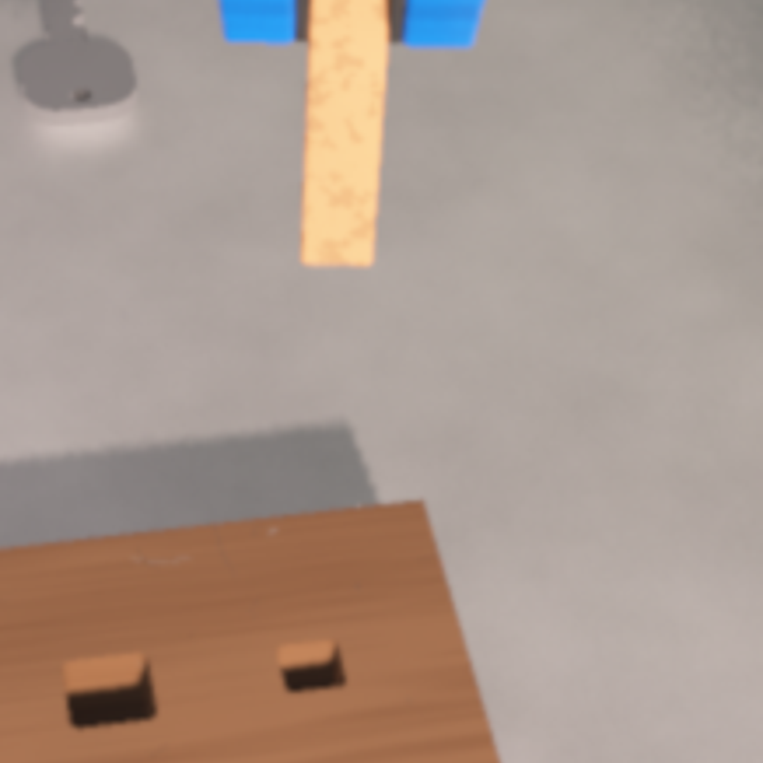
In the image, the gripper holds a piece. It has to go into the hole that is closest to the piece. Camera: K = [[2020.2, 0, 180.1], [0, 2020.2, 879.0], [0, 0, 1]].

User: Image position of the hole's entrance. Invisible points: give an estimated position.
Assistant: (311, 666)
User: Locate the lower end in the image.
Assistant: (337, 243)
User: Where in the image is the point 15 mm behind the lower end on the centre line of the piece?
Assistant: (343, 127)
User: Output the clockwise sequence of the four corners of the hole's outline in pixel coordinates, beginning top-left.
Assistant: (275, 646), (336, 638), (348, 686), (285, 694)
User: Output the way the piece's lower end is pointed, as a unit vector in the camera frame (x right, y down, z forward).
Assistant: [0.02, 0.58, 0.82]
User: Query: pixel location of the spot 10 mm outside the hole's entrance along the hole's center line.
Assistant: (314, 620)
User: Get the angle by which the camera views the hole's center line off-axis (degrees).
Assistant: 40
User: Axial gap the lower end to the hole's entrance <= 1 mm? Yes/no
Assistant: No
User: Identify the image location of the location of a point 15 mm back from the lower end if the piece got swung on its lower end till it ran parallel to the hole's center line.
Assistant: (343, 128)
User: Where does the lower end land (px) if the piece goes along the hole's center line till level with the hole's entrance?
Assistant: (312, 676)
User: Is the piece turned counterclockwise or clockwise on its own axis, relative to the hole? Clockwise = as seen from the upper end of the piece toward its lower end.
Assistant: Clockwise
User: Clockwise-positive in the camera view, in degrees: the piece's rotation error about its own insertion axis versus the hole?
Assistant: 12°
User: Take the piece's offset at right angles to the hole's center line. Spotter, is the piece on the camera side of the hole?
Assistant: Yes
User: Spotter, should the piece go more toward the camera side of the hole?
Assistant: No
